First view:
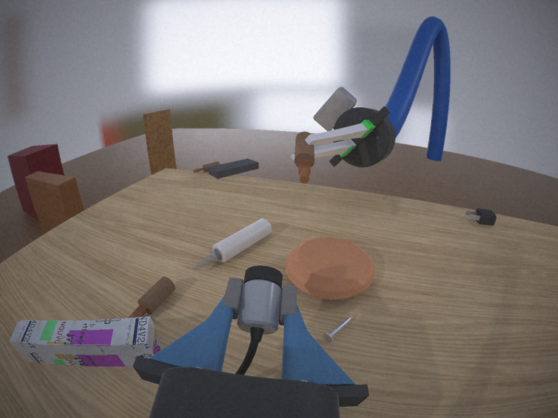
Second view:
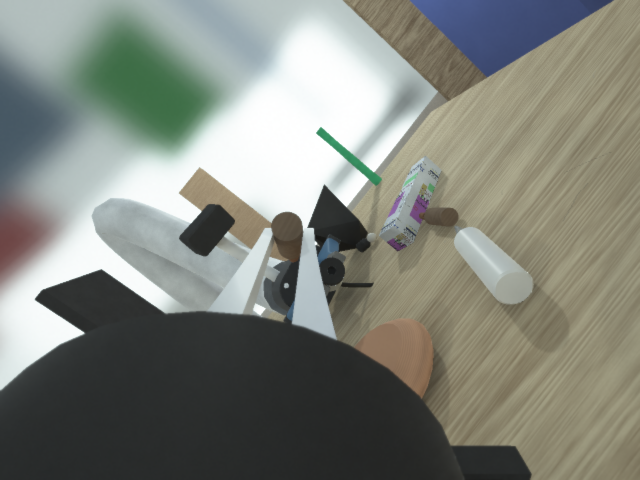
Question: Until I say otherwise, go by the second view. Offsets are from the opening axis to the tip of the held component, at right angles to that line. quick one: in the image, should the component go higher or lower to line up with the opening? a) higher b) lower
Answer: a
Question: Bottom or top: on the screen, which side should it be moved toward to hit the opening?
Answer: top
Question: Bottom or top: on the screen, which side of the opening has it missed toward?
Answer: bottom
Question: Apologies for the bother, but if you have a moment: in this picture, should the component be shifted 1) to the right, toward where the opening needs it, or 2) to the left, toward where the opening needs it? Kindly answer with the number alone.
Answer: 1
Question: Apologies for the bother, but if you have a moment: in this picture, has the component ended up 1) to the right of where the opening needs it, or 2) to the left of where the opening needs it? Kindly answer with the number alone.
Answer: 2
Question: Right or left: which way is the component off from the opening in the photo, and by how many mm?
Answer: Left, 25.0 mm
